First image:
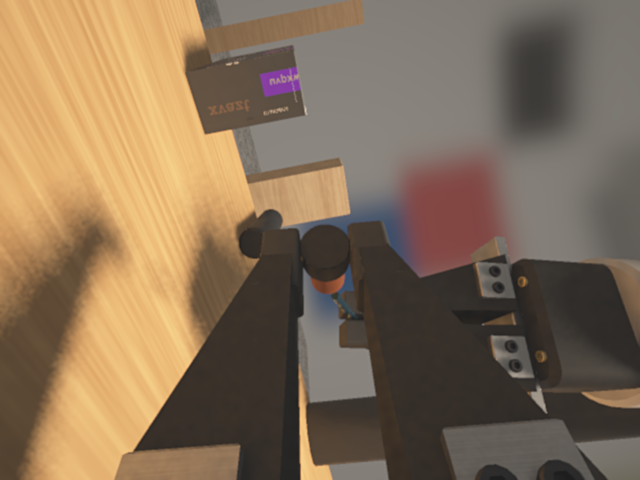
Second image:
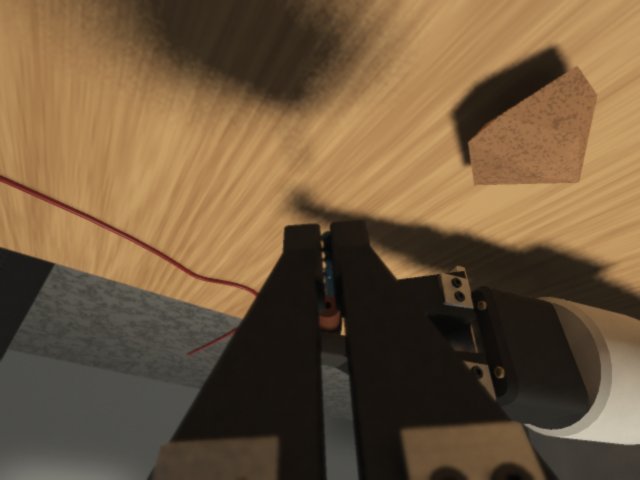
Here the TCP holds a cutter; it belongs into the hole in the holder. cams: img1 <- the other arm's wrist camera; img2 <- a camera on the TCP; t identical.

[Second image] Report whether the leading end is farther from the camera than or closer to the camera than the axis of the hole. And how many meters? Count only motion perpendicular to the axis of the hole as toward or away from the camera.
Closer, 0.002 m
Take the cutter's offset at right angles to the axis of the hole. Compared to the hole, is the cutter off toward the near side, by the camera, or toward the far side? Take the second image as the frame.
Toward the near side, 2 mm.
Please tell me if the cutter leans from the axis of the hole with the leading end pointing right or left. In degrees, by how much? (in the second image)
Right, 1.9°
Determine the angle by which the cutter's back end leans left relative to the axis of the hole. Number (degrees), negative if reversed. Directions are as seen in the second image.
1.9
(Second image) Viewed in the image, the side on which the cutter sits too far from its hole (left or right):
Right
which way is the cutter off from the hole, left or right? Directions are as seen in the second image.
right
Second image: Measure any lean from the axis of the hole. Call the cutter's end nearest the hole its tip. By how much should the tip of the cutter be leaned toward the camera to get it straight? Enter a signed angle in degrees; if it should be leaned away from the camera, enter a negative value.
12.4°
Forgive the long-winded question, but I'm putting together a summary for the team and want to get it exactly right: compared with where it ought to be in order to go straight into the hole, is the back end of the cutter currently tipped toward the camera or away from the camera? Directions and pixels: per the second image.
Toward
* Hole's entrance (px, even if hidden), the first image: [327, 278]
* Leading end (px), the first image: [335, 295]
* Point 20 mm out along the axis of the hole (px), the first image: [329, 297]
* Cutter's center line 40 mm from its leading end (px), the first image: [354, 319]
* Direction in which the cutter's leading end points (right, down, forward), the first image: [-0.26, -0.40, -0.88]
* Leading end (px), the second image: [330, 293]
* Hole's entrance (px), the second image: [327, 305]
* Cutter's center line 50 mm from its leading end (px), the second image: [325, 241]
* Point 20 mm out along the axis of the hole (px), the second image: [327, 281]
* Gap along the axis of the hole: 0.015 m
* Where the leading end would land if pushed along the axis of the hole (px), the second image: [329, 310]
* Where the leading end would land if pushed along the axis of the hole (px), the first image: [334, 280]
